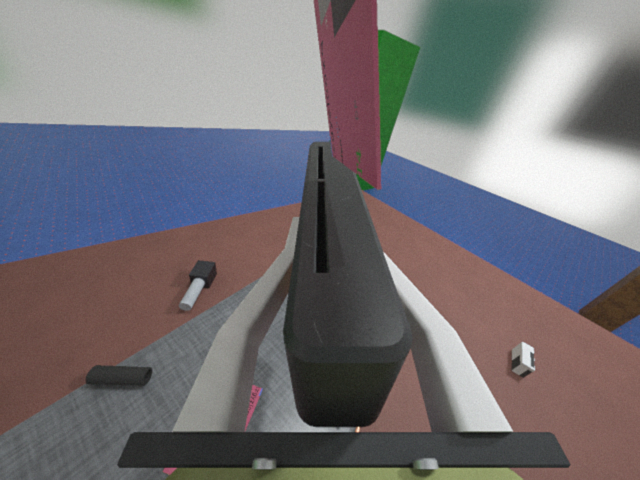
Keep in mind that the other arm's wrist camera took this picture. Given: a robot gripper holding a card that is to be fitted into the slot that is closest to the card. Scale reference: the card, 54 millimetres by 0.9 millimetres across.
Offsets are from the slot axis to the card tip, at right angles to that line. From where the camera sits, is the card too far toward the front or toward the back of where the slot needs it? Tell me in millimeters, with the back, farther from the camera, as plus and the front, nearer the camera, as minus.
+5.8 mm
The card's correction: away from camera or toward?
Toward the camera.
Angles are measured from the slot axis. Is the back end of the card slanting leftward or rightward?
It slants leftward.
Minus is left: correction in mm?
-8.5 mm
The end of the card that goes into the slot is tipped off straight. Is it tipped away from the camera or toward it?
toward
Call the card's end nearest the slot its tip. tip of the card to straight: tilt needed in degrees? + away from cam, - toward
+7°
